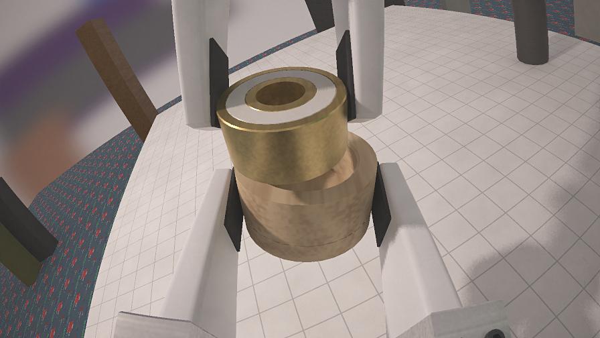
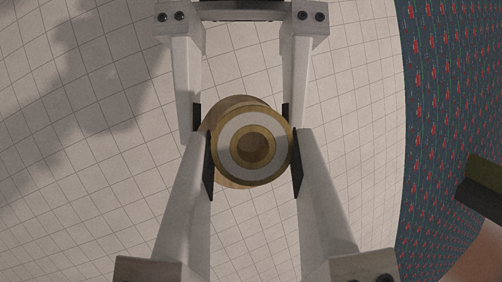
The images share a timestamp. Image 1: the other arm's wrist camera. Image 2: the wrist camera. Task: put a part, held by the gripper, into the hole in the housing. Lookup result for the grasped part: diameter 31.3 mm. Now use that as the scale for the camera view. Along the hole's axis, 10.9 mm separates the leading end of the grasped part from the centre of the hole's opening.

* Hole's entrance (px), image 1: (305, 156)
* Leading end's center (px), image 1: (288, 142)
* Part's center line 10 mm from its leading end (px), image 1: (282, 109)
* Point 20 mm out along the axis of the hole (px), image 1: (303, 95)
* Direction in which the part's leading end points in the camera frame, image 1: [0.10, 0.74, 0.67]
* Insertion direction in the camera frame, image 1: [0.04, 0.82, 0.58]
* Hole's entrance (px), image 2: (240, 149)
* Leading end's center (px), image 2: (250, 138)
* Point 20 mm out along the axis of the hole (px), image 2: (239, 168)
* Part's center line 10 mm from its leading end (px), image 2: (251, 144)
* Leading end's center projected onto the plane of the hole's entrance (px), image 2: (249, 130)
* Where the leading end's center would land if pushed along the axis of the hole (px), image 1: (290, 175)
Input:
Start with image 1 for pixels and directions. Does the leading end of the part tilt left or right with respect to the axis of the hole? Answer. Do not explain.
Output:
Right
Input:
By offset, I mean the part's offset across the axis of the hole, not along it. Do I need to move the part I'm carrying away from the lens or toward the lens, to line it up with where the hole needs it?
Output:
I need to move it away from the lens.
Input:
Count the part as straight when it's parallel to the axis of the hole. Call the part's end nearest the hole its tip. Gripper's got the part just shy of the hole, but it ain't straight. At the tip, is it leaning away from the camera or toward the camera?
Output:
Away
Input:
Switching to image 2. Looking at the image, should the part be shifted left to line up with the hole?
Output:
Yes
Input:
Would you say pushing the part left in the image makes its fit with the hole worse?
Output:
No
